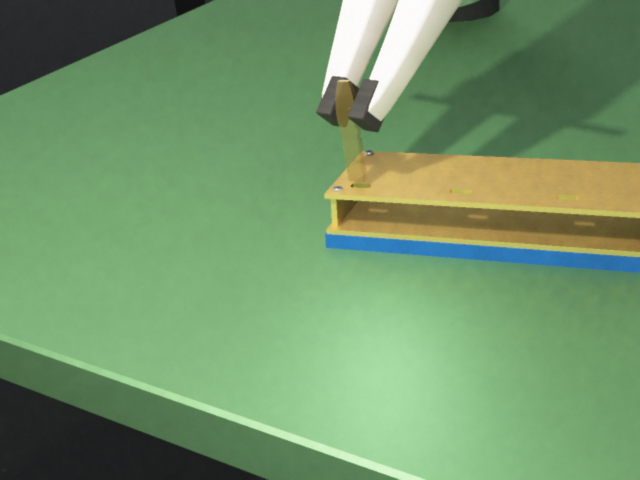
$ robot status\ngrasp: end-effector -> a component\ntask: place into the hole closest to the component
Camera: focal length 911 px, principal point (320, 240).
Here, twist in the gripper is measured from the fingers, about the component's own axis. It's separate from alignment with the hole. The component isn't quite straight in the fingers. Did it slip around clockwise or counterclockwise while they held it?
It slipped around counterclockwise, 14 degrees.

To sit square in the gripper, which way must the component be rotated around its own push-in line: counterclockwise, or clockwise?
It must be rotated clockwise, by 14 degrees.

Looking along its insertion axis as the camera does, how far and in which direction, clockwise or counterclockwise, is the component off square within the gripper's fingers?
It's 14° counterclockwise off square in the fingers.

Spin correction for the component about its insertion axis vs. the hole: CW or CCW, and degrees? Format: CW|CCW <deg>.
CCW 13

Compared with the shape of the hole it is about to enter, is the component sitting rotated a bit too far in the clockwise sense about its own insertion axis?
Yes

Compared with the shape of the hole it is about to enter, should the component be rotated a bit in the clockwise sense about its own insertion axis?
No

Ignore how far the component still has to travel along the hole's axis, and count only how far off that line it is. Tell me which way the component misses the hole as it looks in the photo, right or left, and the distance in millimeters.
Left, 1.5 millimeters

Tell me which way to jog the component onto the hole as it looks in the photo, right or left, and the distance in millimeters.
Right, 1.5 millimeters

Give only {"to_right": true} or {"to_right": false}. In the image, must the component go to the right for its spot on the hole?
{"to_right": true}

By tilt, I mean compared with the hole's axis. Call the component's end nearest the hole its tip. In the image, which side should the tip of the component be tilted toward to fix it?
Left

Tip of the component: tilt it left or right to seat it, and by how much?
Left by 5°

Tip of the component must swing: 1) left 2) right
1
